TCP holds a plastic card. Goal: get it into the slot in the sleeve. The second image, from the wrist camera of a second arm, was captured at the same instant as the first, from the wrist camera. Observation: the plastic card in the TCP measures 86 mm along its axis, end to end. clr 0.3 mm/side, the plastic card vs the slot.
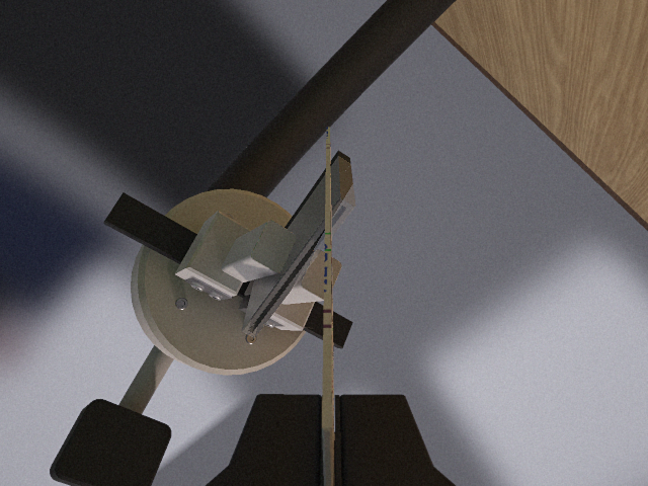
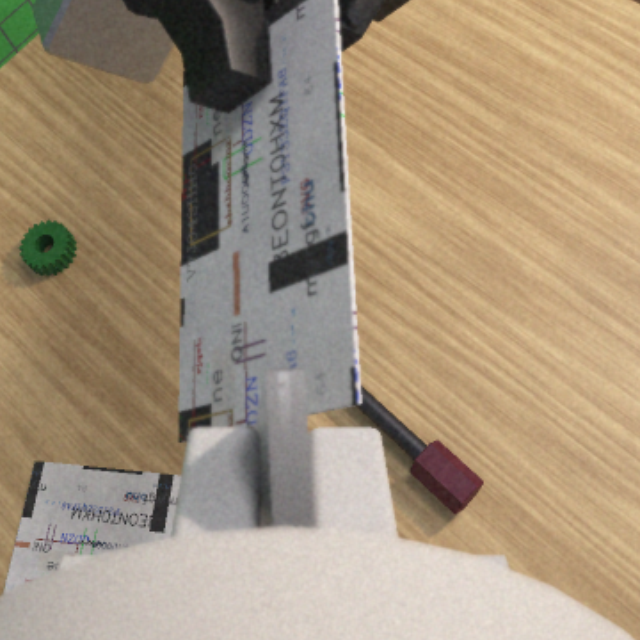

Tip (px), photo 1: [330, 221]
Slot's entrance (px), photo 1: [293, 274]
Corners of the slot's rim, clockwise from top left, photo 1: [340, 207], [345, 210], [253, 331], [249, 329]
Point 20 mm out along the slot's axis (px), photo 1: [288, 316]
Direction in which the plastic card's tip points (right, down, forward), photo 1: [0.01, -0.53, 0.85]
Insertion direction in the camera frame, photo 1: [0.01, -0.49, 0.87]
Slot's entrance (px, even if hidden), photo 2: [273, 409]
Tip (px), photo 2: [260, 425]
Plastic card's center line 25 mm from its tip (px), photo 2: [257, 293]
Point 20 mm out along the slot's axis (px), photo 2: [267, 291]
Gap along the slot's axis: 1.3 mm
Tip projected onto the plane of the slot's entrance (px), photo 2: [260, 433]
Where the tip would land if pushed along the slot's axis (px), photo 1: [330, 219]

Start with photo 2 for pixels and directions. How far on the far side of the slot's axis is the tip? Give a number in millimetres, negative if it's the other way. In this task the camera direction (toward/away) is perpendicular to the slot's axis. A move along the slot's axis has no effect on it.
21.8

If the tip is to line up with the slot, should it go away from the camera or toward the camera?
Toward

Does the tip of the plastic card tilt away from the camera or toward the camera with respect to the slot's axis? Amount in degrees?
Away, 2°

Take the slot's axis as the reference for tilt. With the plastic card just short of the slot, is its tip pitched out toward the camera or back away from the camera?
Back away from the camera

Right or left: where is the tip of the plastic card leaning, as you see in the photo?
left

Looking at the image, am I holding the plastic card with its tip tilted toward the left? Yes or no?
Yes

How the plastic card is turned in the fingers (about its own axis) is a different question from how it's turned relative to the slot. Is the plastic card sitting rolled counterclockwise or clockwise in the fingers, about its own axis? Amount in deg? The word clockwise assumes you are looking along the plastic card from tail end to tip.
Counterclockwise, 1°

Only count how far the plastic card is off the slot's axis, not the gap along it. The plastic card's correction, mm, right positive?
2.4 mm

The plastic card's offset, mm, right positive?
-2.4 mm

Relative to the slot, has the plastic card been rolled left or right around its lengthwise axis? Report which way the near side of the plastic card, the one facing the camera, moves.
Right

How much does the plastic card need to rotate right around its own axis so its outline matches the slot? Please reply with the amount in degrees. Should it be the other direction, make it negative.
-35

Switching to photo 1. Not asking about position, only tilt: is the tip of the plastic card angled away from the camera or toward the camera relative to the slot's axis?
Toward

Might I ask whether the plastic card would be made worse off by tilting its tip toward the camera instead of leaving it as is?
Yes
